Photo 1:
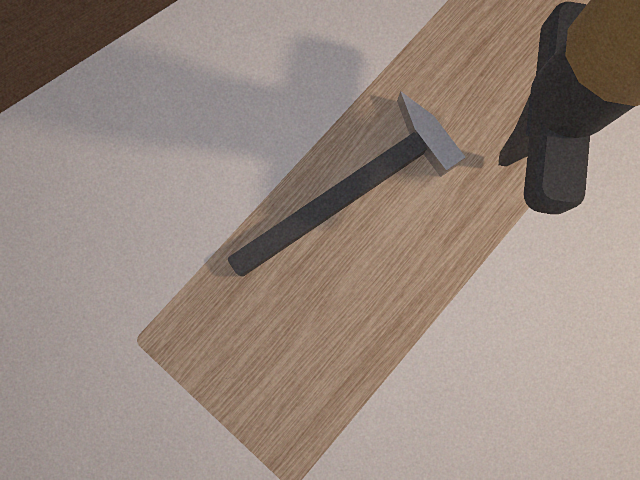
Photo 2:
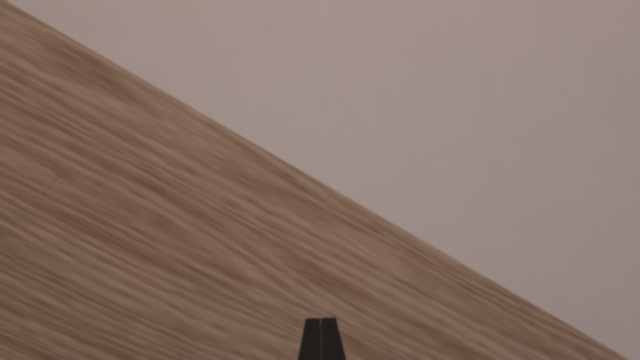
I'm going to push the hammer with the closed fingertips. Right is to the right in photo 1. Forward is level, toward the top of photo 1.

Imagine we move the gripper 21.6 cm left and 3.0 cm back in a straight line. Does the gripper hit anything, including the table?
Yes.
